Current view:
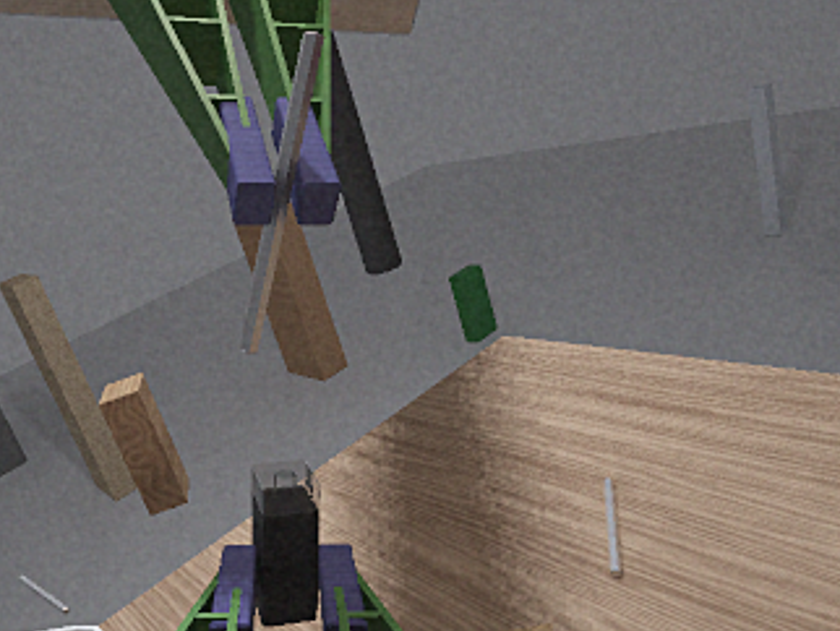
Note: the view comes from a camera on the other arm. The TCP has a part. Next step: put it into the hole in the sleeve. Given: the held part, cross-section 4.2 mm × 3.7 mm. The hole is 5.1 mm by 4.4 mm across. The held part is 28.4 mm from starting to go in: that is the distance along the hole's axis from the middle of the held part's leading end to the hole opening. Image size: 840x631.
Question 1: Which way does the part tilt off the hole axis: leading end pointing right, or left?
Left

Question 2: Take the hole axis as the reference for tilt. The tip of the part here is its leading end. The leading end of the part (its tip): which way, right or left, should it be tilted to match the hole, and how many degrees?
Right, 12°

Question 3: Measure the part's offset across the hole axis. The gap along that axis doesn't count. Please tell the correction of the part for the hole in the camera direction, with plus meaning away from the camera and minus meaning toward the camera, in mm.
+3 mm

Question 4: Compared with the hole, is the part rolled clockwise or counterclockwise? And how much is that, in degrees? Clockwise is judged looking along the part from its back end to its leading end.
Hard to tell from this view: probably between 18 degrees clockwise and 40 degrees counterclockwise. A closer look or another angle would help.

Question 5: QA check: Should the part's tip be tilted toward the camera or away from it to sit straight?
The tip should be tilted 2° away from the camera.

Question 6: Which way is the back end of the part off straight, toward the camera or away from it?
Away from the camera, by 2°.
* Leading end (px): x=247, y=351
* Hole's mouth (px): x=285, y=473
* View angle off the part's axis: 77 degrees
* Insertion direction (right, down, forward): [-0.01, 0.97, 0.23]
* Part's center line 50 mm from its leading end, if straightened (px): x=246, y=93
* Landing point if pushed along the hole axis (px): x=247, y=479
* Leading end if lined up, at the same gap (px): x=286, y=347
